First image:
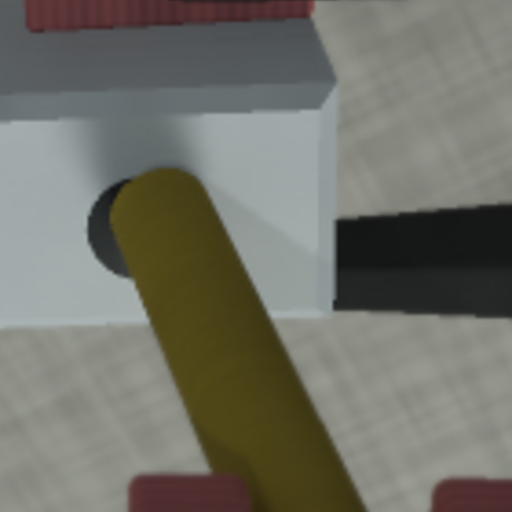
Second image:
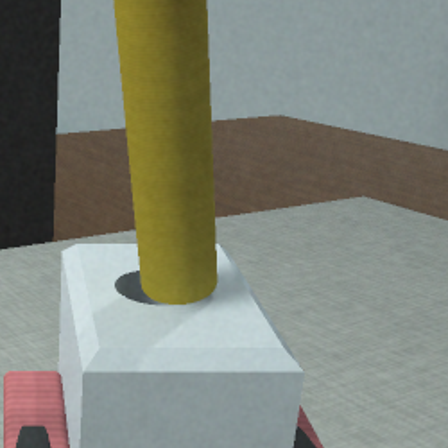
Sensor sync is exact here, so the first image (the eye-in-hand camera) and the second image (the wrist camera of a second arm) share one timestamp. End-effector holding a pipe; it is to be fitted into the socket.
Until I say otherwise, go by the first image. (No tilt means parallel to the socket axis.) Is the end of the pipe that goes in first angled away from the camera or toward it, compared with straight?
toward
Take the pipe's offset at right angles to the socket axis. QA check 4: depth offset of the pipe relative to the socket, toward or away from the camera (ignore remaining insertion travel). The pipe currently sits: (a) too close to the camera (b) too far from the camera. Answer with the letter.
a
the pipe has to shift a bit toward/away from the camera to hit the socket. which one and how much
away, 2 mm
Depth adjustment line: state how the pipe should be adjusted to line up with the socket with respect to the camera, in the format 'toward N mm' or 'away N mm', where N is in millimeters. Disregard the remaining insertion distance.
away 2 mm
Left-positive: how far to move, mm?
1 mm
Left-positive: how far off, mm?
-1 mm
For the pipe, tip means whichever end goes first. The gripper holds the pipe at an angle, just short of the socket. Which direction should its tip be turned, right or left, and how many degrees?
Right, 10.4 degrees
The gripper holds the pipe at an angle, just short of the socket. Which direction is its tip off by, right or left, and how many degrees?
Left, 10.4 degrees
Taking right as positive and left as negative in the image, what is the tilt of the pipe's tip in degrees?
-10.4°
